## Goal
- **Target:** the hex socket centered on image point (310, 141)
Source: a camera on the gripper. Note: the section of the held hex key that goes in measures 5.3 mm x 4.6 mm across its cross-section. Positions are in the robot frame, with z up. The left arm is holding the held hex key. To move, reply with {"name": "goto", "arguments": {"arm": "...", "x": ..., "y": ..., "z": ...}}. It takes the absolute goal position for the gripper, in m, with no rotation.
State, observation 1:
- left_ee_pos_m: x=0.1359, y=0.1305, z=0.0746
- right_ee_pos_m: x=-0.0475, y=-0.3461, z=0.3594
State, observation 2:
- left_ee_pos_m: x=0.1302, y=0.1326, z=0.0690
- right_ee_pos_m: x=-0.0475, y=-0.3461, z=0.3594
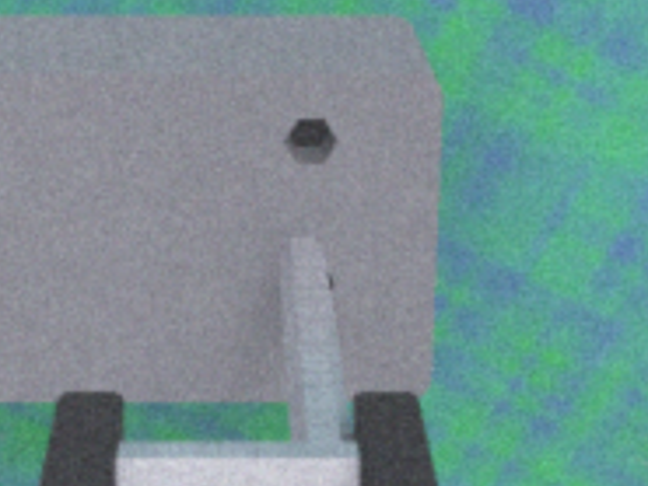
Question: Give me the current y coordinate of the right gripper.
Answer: -0.3461 m

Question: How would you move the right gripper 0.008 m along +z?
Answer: {"name": "goto", "arguments": {"arm": "right", "x": -0.0475, "y": -0.3461, "z": 0.3674}}
